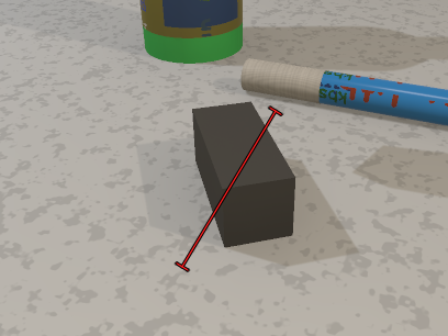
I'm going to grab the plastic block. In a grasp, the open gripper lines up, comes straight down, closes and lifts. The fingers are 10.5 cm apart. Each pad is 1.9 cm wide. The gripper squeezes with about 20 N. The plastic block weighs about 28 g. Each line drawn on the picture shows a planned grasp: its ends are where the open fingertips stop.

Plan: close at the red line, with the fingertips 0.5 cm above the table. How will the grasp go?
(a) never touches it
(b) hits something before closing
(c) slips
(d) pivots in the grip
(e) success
e
